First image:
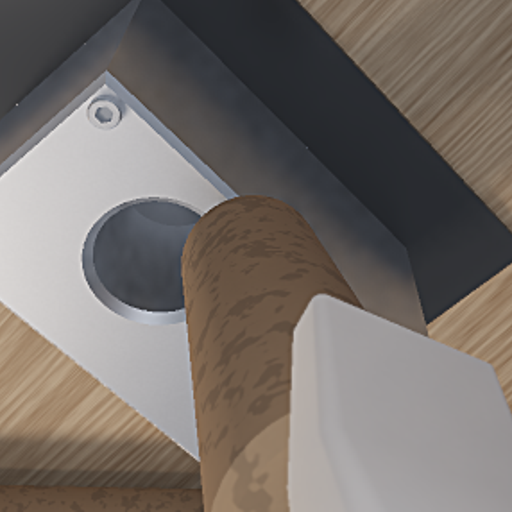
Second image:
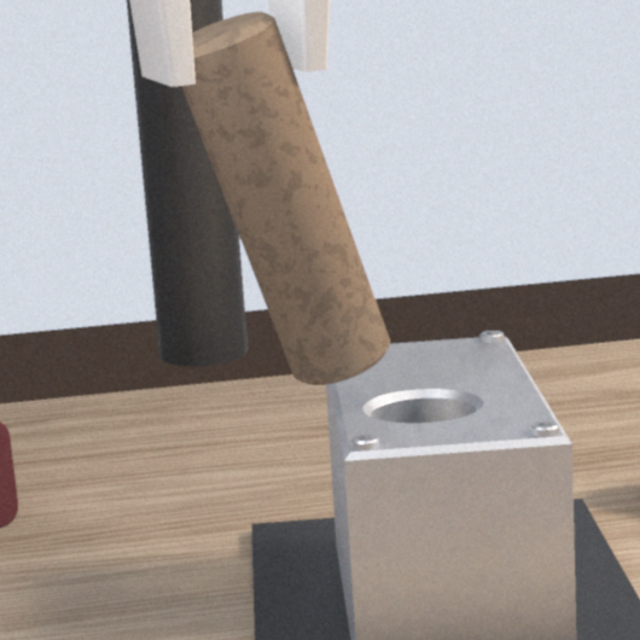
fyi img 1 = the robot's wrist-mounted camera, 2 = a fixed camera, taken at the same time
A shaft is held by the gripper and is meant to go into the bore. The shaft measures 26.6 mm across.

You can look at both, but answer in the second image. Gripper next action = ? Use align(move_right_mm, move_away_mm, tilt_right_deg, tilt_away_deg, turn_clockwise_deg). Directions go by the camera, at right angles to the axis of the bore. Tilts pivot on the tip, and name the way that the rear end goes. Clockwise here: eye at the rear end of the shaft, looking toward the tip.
align(19.9, -6.4, 15, 8, 0)
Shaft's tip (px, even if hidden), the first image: (250,259)
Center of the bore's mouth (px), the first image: (157,263)
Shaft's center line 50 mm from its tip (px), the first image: (287,364)
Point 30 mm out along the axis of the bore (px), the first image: (137,357)
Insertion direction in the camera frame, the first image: [-0.05, -0.37, 0.93]
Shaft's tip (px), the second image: (343,363)
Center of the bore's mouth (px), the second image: (423,405)
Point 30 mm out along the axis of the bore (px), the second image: (417,291)
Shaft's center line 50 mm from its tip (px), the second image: (277,186)
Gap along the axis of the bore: 11 mm
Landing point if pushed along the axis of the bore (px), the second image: (346,403)
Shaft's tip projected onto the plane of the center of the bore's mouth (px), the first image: (251,231)
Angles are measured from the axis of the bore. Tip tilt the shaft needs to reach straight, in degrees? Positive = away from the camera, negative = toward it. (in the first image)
-16°
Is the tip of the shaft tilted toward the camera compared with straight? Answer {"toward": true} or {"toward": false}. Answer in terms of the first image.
{"toward": false}
